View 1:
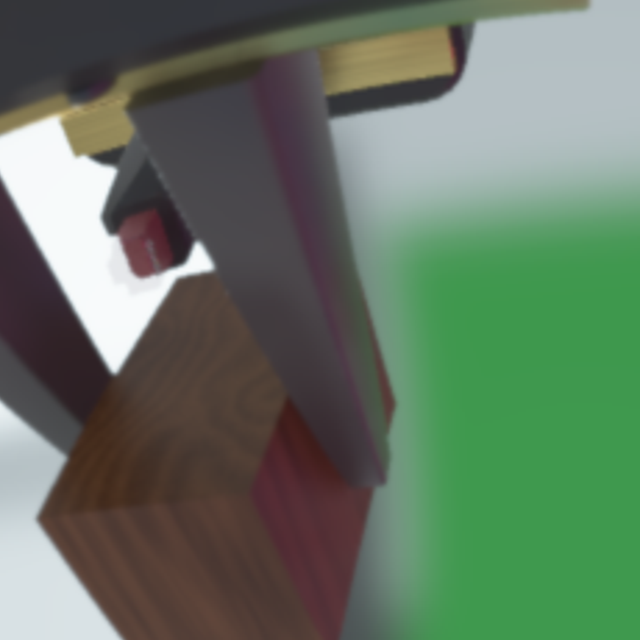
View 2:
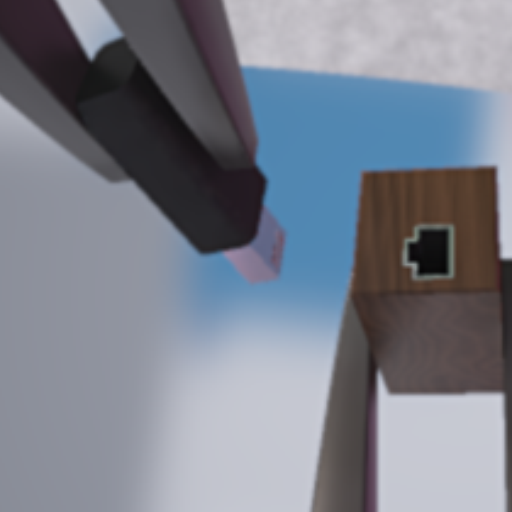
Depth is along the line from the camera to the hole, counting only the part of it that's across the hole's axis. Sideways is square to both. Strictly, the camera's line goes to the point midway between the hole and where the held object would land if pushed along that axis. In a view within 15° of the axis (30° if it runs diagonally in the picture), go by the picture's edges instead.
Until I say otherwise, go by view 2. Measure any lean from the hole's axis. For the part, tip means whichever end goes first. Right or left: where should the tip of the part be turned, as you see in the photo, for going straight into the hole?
left
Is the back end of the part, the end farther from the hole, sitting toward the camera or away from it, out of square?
Away from it
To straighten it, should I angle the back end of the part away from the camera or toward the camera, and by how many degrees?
Toward the camera, 8 degrees
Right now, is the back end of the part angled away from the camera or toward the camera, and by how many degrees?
Away from the camera, 8 degrees
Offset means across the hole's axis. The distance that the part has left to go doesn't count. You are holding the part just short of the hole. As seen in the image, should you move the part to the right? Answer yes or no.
Yes
